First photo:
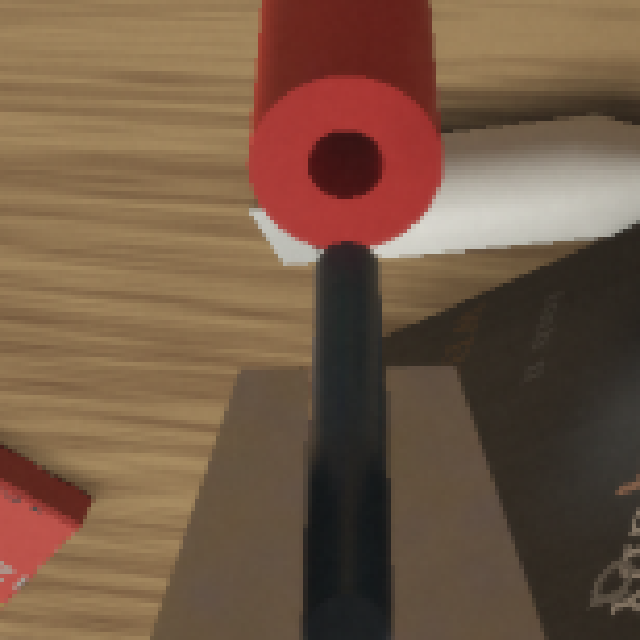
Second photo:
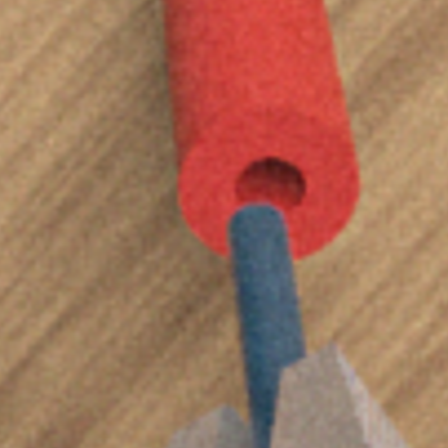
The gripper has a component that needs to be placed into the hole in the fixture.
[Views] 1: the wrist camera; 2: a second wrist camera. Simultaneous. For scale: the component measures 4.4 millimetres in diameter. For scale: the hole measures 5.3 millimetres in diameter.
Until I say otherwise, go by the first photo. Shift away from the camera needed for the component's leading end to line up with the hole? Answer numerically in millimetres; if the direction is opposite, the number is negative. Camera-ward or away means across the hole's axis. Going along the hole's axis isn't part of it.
-3
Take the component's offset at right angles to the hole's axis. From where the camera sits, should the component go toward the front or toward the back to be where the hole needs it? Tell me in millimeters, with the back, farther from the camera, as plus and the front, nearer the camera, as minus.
-3 mm
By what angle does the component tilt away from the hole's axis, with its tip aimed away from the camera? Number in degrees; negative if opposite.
0
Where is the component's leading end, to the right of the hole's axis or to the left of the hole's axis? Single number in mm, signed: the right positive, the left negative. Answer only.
0
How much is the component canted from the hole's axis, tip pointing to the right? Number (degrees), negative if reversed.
0
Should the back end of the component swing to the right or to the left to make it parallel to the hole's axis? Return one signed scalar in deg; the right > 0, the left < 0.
0
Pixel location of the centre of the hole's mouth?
[345, 164]
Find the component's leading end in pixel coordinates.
[347, 270]
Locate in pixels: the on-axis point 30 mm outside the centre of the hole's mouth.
[345, 418]
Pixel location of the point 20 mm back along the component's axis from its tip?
[347, 451]
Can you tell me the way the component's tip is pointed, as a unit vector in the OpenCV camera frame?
[-0.02, -0.30, 0.95]
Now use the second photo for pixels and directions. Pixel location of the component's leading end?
[256, 229]
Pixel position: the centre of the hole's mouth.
[270, 188]
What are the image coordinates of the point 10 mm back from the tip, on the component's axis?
[267, 311]
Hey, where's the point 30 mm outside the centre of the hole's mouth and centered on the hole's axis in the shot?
[307, 439]
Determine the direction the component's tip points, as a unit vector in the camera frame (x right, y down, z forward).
[-0.09, -0.58, 0.81]
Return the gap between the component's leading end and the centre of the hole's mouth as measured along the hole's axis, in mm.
9
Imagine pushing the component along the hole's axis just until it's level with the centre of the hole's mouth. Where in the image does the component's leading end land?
[247, 161]
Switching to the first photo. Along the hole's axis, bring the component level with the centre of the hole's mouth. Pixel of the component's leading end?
[347, 202]
